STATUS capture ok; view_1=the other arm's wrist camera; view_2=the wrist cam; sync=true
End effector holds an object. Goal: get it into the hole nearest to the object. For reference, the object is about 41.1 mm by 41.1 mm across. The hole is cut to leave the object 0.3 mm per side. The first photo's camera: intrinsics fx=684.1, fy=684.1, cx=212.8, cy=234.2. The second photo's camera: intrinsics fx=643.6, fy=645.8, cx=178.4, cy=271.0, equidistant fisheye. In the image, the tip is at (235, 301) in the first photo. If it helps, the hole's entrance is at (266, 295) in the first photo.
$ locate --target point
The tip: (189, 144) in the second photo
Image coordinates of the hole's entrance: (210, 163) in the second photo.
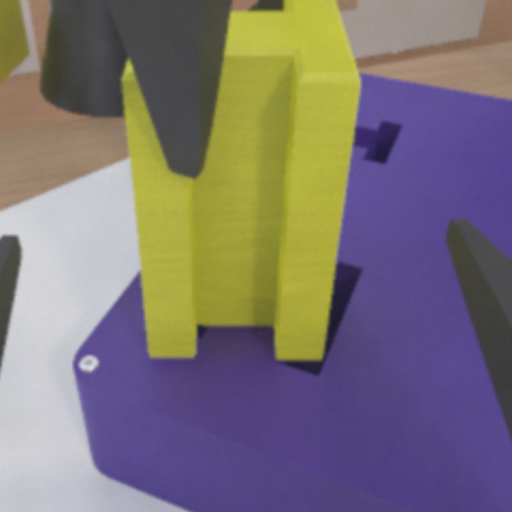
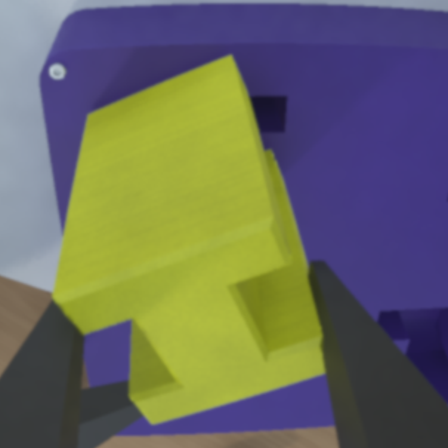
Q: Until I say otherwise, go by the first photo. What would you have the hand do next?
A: Turn the object 22 degrees clockwise, as seen from its rear end. Shift the object 8.2 mm right and 3.3 mm to the far side. Then push it straight in.
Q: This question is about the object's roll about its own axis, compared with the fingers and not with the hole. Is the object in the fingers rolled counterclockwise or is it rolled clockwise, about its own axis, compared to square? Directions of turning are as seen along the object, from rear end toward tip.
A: counterclockwise
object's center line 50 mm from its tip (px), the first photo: (238, 136)
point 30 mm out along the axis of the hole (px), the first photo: (272, 204)
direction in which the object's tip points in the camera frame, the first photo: [0.01, 0.78, 0.63]
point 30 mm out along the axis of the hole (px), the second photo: (218, 226)
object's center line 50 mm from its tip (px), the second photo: (197, 258)
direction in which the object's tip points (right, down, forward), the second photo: [-0.03, -0.64, 0.77]
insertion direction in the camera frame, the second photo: [-0.03, -0.64, 0.77]
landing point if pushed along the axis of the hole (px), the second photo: (188, 143)
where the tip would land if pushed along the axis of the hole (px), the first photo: (235, 302)
